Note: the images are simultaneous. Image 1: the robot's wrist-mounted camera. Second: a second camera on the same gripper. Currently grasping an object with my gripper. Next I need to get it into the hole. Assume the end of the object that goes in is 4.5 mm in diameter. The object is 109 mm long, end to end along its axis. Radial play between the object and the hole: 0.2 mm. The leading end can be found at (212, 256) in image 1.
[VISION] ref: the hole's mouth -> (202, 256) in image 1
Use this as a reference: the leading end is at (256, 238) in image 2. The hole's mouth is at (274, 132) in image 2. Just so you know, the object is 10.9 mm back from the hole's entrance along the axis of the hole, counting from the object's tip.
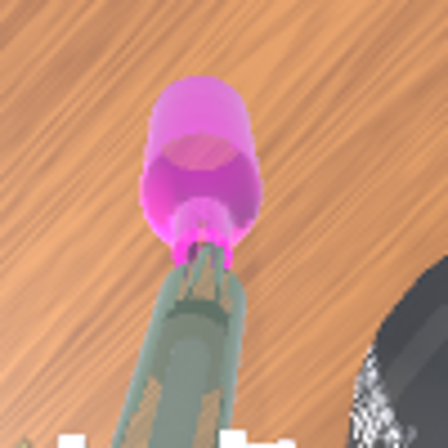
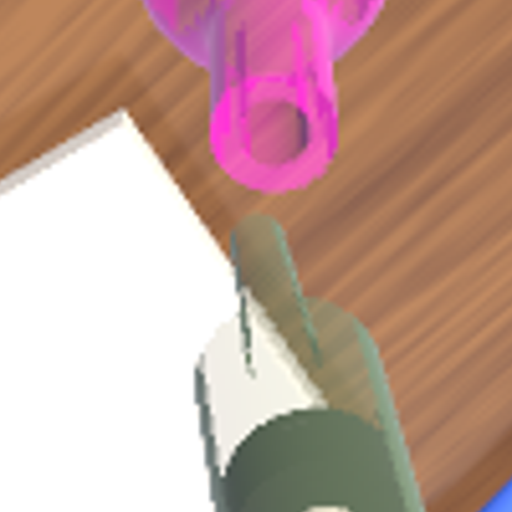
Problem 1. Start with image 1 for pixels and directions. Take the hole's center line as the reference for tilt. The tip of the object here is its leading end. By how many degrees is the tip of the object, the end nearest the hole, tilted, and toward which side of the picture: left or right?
4° to the right
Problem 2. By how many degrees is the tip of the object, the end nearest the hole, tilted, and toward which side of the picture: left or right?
4° to the right
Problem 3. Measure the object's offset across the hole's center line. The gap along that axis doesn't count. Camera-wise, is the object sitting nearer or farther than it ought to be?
nearer
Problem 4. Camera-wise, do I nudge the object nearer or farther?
farther
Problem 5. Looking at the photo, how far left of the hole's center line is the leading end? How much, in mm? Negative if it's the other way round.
-1.4
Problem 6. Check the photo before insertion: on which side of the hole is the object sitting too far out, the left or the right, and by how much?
The right, 1.4 mm
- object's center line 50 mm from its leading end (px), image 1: (183, 386)
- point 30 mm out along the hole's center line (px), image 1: (203, 320)
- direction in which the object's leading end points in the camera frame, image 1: [0.14, -0.40, 0.90]
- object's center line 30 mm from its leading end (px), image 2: (304, 452)
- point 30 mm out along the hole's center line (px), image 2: (286, 321)
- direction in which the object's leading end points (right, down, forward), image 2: [-0.11, -0.31, 0.95]
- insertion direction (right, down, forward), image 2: [-0.03, -0.31, 0.95]
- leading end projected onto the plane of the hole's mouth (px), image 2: (253, 174)
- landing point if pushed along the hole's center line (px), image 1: (211, 235)
